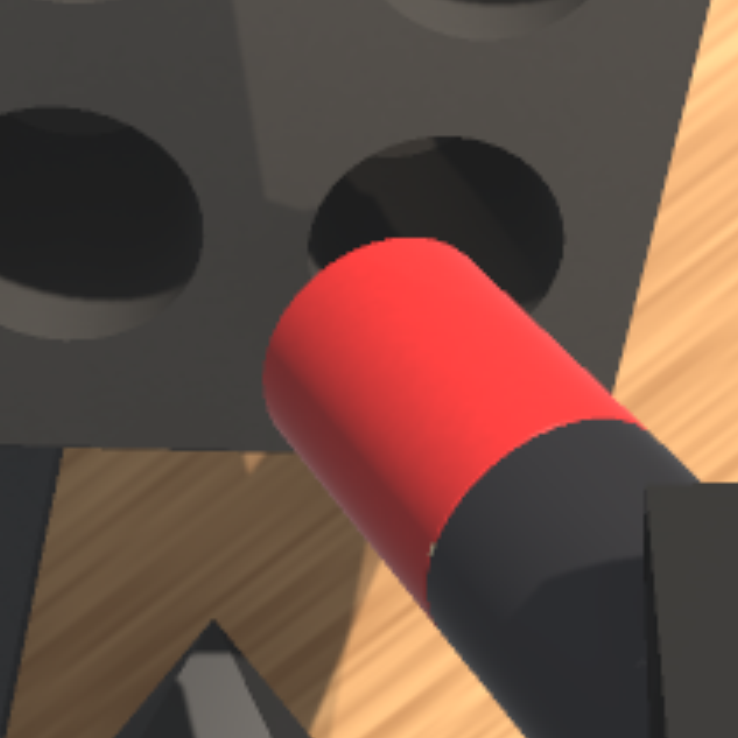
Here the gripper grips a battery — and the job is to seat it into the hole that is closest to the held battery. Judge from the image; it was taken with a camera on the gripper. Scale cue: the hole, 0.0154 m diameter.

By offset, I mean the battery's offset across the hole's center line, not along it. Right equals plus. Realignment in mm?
4 mm

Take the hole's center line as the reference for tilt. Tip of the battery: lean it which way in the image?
Right

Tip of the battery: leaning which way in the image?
Left

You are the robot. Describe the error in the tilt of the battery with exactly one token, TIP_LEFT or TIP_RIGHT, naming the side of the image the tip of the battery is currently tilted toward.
TIP_LEFT
